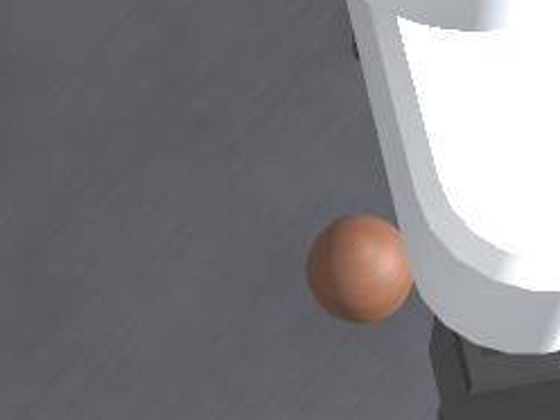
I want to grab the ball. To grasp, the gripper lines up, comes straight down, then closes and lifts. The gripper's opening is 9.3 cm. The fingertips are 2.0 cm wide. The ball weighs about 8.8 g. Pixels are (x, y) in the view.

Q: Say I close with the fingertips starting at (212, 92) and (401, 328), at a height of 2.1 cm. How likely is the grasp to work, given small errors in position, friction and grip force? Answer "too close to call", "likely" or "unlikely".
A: too close to call
